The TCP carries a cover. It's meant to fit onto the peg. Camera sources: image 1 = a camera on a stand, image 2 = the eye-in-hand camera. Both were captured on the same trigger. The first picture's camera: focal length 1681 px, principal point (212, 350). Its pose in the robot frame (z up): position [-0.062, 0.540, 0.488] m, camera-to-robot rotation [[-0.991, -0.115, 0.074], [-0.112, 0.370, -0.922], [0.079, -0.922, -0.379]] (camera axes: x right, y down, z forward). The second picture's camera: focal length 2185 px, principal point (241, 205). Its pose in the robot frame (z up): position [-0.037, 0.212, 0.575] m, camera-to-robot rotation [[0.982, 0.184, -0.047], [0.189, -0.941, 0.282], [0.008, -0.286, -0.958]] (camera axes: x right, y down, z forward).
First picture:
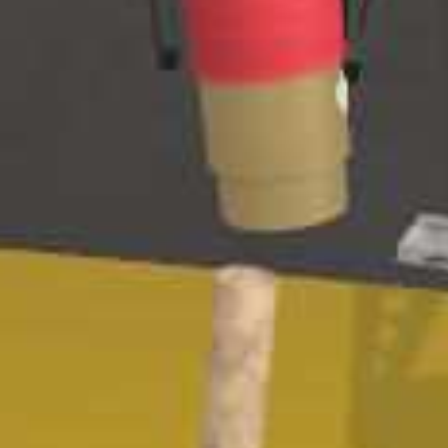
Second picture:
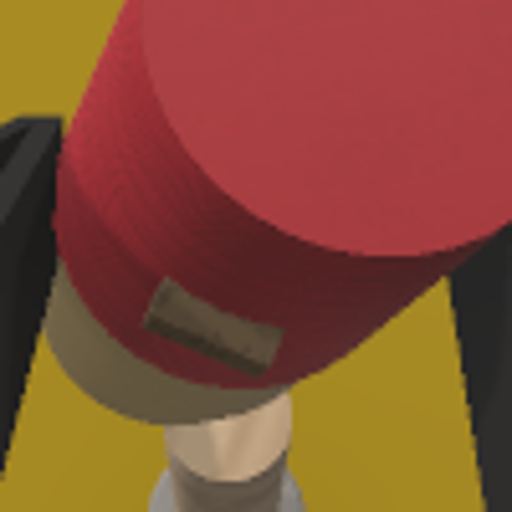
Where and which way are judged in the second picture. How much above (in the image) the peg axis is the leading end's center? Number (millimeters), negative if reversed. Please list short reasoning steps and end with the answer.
Leading end at (170, 294), peg at (227, 417)
Gap along the axis ≈ 15.3 mm
Pushed straight on, it lands at (174, 336)
Its miss has a component of 80.8 px toward the top of the picture
Scale that way ≈ 11.02 px/mm
Offset = 80.8 / 11.02 = 7.3 mm
Final answer: 7.3

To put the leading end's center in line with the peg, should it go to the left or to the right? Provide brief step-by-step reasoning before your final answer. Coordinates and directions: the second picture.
Leading end at (170, 294), peg at (227, 417)
Gap along the axis ≈ 15.3 mm
Pushed straight on, it lands at (174, 336)
Its miss has a component of 54.0 px to the left
Scale that way ≈ 11.23 px/mm
Offset = 54.0 / 11.23 = 4.8 mm
Final answer: Right

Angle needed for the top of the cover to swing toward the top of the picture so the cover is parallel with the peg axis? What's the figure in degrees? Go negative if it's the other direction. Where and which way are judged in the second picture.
1

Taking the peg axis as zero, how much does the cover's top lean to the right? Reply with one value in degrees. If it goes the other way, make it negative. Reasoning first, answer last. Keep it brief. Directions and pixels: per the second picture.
Leading end at (170, 294)
50 mm back along its center line: (314, 105)
If it were straight, that would be at (150, 90)
The difference has a component of 163.6 px to the right
At about 16.38 px/mm, that's 163.6 / 16.38 = 10.0 mm
Its top leans asin(10.0 / 50) = 12° that way, so its leading end points to the left
Final answer: 12
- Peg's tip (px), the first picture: (246, 276)
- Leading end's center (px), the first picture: (285, 210)
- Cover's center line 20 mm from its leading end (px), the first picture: (273, 99)
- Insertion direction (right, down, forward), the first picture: [-0.08, 0.92, 0.38]
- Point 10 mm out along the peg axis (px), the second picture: (227, 394)
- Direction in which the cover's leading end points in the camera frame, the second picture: [-0.21, 0.27, 0.94]
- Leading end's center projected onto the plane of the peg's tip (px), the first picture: (277, 292)

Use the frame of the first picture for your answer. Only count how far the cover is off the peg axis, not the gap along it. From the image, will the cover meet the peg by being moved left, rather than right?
Yes
